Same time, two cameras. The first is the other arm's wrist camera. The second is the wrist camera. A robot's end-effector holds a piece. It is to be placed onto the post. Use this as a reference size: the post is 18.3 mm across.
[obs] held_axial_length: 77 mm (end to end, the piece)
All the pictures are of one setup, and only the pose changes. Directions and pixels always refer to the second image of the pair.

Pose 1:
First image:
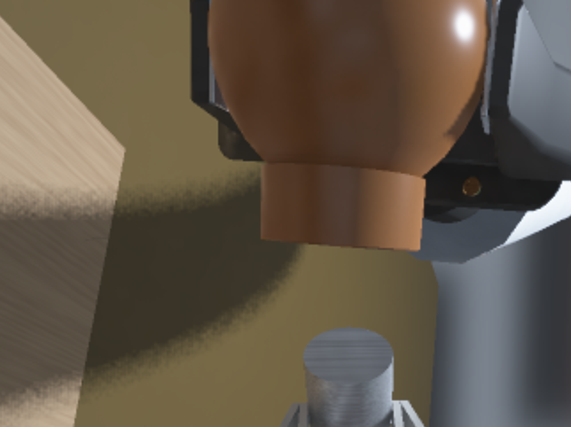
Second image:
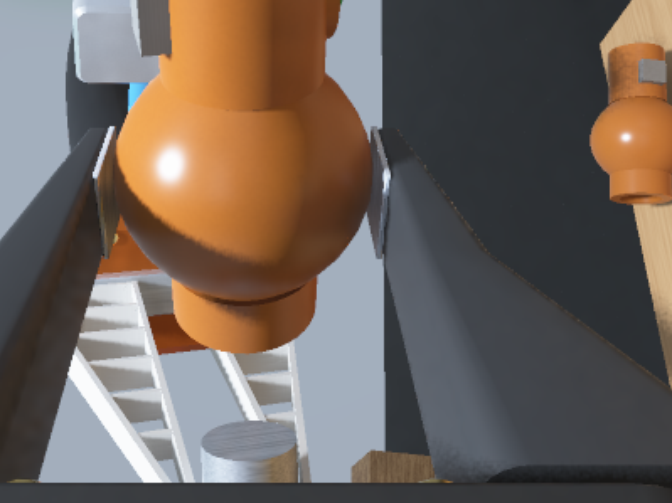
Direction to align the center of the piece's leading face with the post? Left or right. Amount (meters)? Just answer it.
0.000 m

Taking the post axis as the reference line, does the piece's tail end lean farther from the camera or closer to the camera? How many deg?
Closer, 28.9°

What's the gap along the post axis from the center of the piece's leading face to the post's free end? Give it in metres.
0.026 m

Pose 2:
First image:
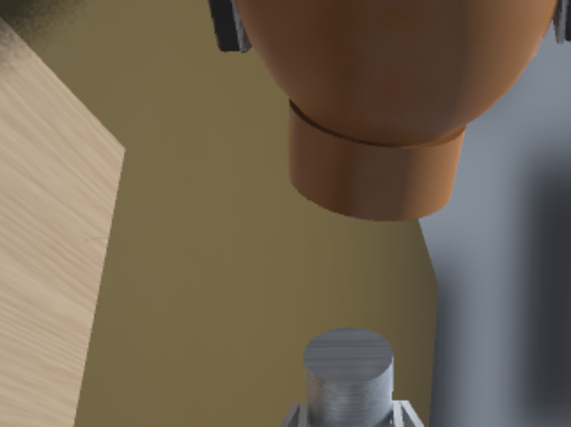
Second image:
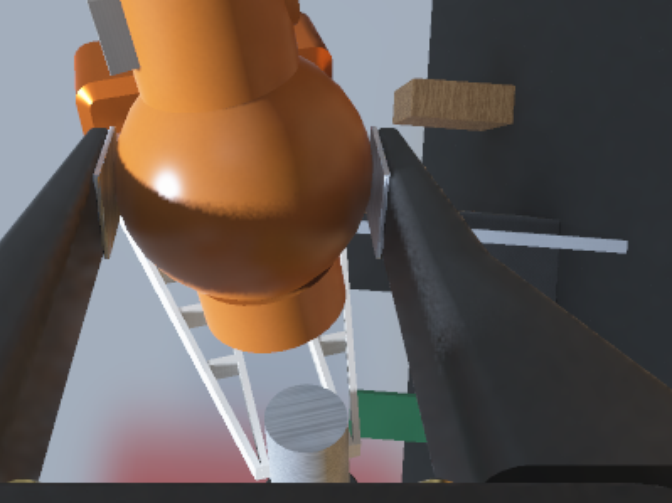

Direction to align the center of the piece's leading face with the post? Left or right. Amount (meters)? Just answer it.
Right, 0.004 m

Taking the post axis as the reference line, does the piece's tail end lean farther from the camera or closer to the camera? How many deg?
Farther, 0.6°

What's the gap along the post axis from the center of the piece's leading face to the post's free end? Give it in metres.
0.036 m

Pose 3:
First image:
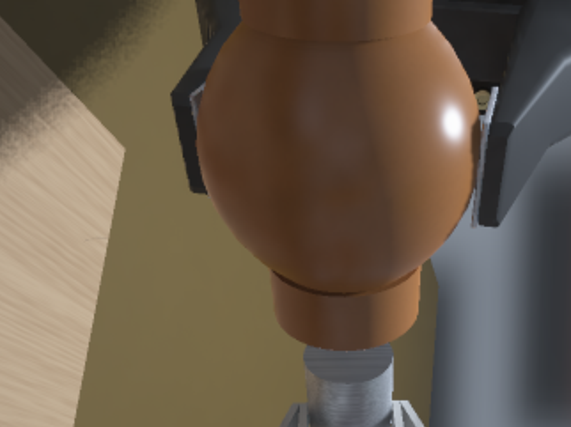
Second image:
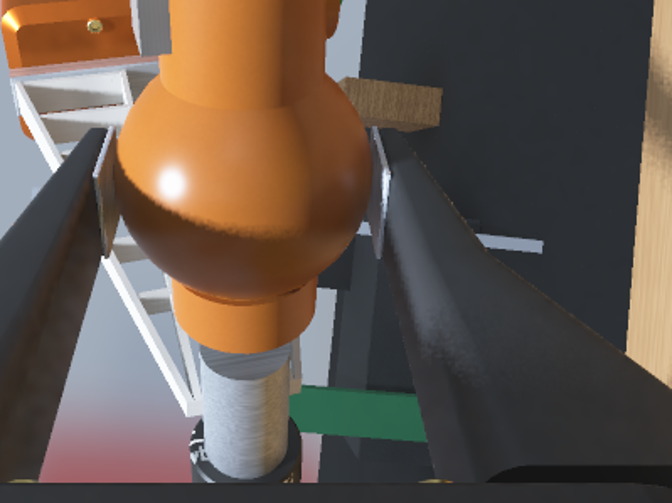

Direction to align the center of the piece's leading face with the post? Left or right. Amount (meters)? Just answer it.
0.000 m

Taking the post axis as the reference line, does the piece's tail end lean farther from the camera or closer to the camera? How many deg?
0.0°

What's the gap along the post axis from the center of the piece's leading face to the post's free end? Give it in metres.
0.011 m

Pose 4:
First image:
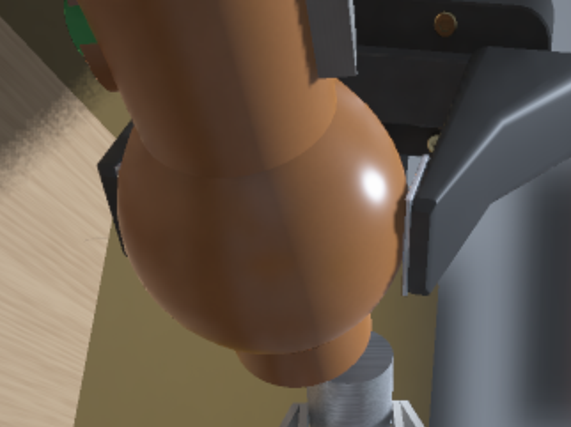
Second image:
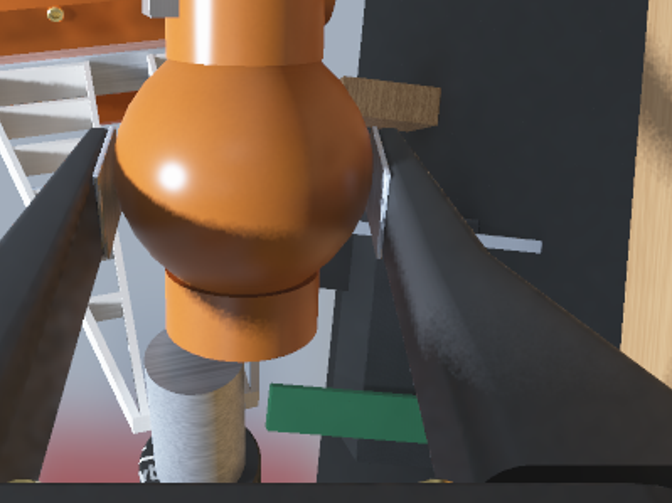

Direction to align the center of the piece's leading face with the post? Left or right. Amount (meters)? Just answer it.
Left, 0.009 m

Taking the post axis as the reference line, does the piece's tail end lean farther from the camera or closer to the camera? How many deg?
Farther, 17.4°

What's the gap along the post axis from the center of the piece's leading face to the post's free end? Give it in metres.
0.006 m

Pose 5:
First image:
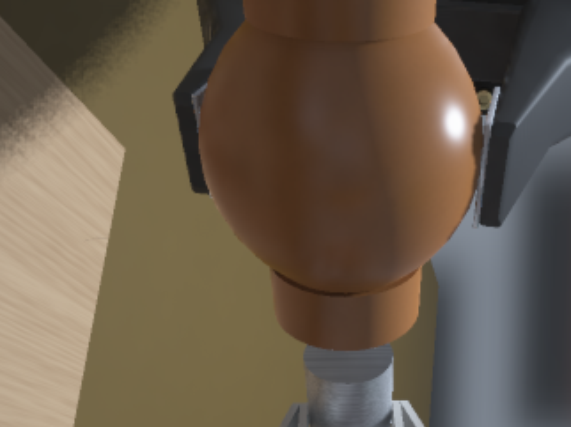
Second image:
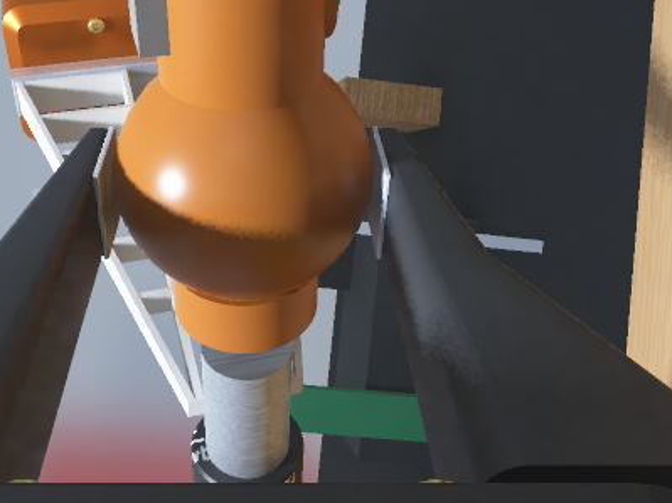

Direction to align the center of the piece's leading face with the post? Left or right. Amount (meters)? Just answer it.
0.000 m

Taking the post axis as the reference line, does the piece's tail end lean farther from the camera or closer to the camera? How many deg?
Closer, 0.2°

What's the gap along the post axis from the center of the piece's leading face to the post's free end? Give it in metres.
0.011 m

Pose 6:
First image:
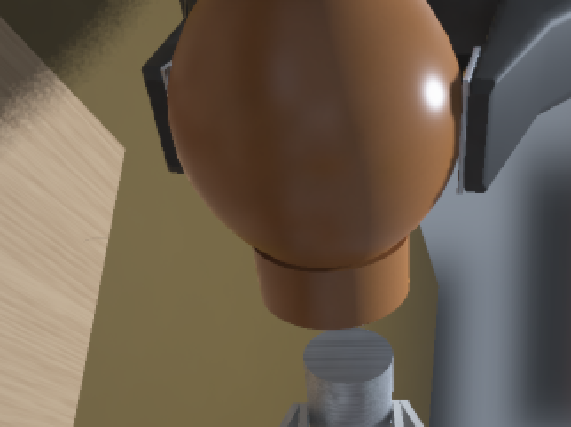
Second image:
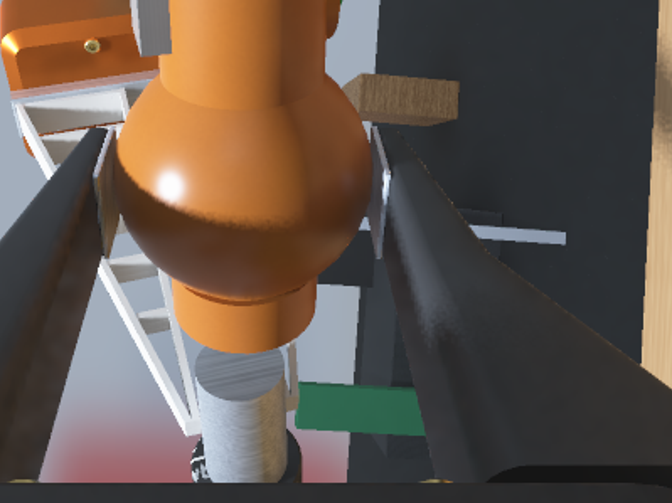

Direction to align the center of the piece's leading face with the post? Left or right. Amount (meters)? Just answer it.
Left, 0.002 m

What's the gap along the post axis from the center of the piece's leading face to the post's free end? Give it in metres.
0.016 m
